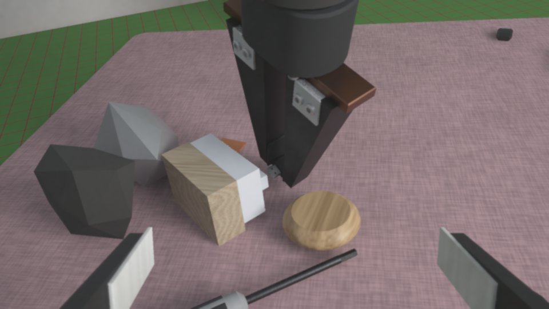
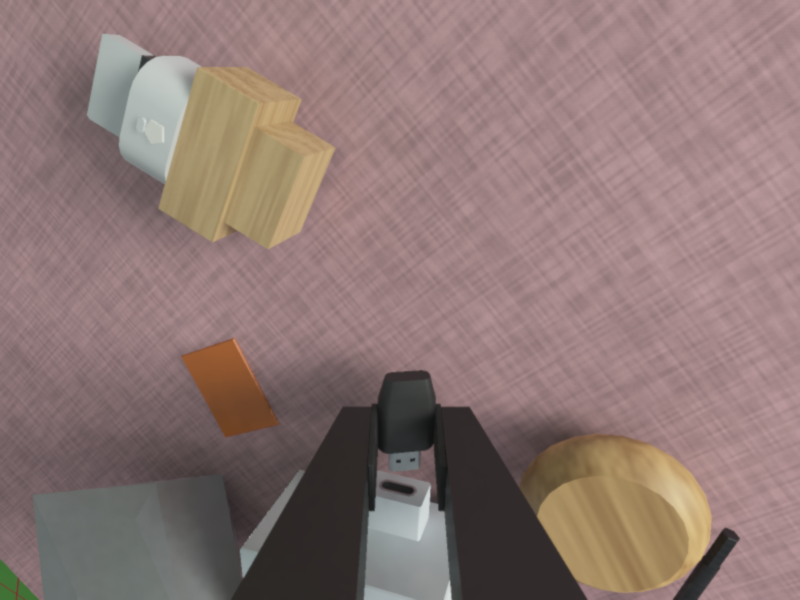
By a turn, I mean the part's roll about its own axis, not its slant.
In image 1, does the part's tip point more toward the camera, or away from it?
toward
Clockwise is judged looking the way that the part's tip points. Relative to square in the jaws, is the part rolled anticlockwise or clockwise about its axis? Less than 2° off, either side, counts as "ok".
anticlockwise
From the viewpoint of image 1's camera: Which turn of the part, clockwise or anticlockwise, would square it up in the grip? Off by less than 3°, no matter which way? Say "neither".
anticlockwise
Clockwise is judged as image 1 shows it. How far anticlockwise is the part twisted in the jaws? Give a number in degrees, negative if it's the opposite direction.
-10
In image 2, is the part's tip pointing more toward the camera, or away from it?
away
